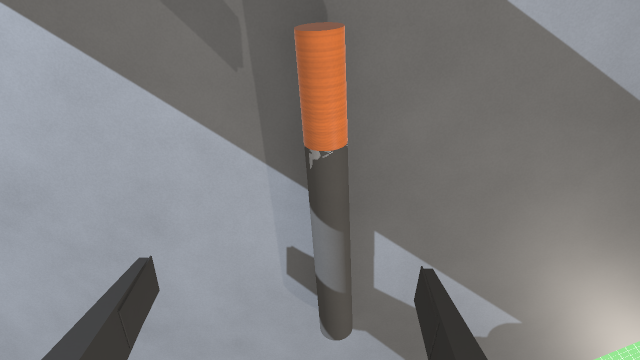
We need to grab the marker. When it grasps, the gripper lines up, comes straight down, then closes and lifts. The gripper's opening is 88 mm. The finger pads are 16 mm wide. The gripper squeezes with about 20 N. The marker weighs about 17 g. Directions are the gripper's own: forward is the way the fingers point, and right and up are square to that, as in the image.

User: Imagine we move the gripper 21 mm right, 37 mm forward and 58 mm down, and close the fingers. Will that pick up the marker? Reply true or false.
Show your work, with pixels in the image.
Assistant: Open fingertips: (247, 310) and (426, 317)
Their height above the table: 5 mm
Way in: clear.
The fingers overlap it by 11 mm from their tips.
Width at the pads: 16 mm
Once gripped, the pads press on it head-on.
Weight: about 17 g
Center of mass: (329, 208), 65 mm horizontally from the middle of where it's gripped
The pads can hold that.
Answer: true
